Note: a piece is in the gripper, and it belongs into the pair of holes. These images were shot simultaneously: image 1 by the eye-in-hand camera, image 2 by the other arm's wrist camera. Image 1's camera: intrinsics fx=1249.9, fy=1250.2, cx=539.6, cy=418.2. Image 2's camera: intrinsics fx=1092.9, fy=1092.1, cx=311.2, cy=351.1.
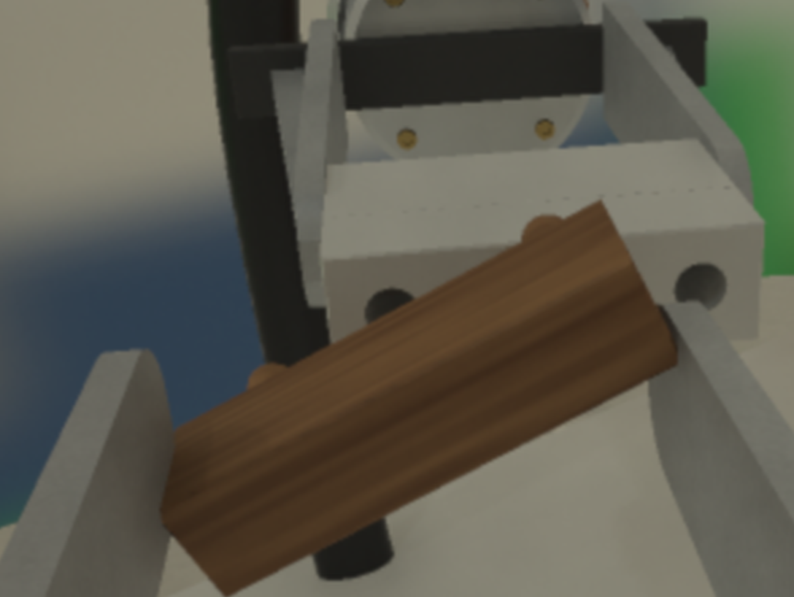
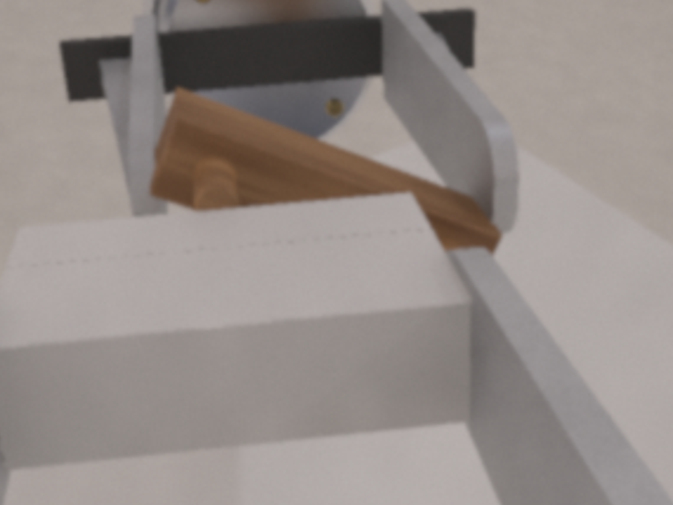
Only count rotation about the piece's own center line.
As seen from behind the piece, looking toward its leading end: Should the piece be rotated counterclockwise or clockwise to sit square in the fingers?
Clockwise
